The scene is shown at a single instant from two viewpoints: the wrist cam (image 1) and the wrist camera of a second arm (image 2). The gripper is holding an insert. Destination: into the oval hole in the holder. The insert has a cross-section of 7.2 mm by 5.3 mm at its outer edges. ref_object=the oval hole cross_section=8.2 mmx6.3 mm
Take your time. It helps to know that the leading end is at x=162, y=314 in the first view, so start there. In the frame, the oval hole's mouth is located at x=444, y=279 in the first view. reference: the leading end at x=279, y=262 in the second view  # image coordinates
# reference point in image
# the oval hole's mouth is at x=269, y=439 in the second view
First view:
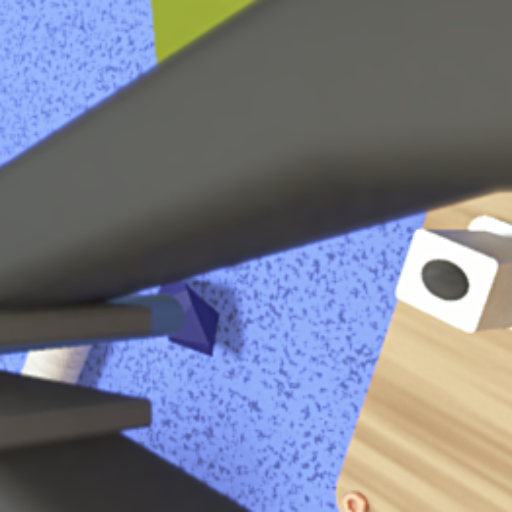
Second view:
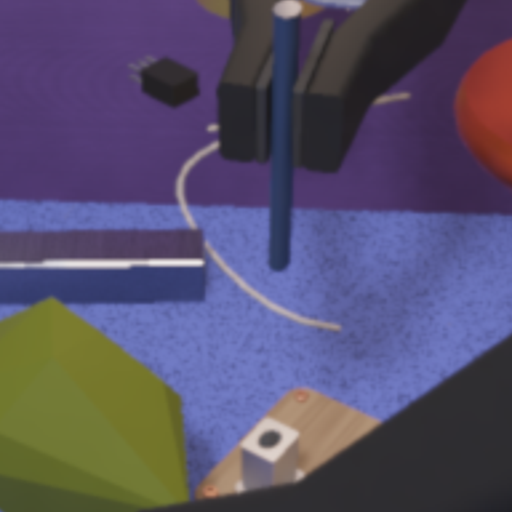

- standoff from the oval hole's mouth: 62 mm
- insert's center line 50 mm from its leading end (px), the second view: x=285, y=66
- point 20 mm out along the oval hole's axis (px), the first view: x=365, y=284
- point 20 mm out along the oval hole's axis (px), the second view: x=269, y=388

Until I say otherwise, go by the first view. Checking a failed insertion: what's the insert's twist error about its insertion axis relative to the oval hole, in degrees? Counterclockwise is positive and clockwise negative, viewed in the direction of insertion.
21°

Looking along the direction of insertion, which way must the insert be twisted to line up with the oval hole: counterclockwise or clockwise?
clockwise
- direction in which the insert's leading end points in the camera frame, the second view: [-0.01, 0.65, 0.76]

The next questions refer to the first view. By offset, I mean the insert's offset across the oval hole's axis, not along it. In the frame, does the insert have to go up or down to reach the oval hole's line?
It has to go up in the frame.
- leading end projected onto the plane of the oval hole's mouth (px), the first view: x=448, y=294
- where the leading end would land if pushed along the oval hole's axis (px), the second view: x=277, y=438
